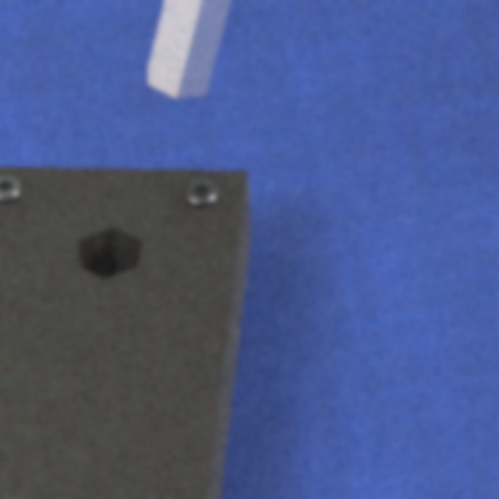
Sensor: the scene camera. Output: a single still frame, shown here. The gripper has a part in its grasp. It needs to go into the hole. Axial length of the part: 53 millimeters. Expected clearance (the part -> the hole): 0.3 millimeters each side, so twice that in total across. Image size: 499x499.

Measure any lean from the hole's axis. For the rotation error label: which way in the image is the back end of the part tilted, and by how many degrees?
Right, 16°
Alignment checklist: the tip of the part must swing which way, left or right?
right
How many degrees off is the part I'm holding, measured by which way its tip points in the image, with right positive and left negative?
-16°
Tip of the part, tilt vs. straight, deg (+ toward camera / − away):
11°
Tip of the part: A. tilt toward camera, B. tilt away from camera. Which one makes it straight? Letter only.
B
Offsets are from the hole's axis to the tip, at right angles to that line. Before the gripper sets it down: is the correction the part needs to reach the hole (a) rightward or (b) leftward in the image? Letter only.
b
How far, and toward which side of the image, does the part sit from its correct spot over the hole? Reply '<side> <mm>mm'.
right 10.3mm
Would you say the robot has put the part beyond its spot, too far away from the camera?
Yes
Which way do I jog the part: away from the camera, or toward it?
toward
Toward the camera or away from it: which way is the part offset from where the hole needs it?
Away
